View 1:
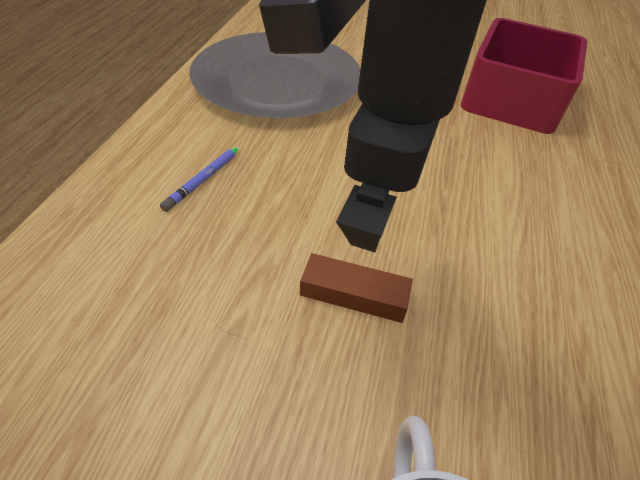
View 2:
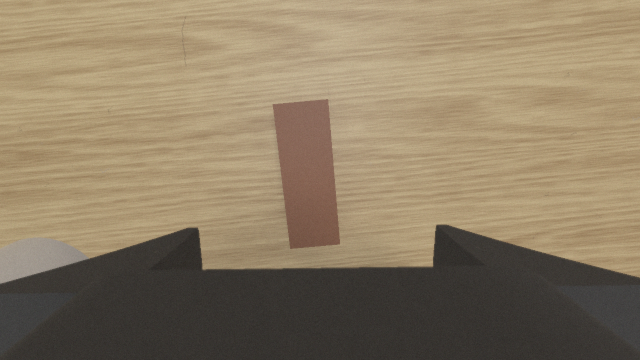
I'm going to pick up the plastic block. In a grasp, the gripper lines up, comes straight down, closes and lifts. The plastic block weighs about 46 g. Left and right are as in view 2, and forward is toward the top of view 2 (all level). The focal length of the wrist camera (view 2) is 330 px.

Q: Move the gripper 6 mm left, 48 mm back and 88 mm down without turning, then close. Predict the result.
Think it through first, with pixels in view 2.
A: Open fingertips: (244, 258) and (369, 257)
Their height above the table: 12 mm
Way in: clear.
Between the pads: nothing. They close 2 mm to the side of it.
Answer: The fingers miss it, and close on air.

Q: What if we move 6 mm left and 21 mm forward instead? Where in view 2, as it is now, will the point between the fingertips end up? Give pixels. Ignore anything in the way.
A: (298, 188)

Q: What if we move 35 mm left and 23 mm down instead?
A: (230, 222)
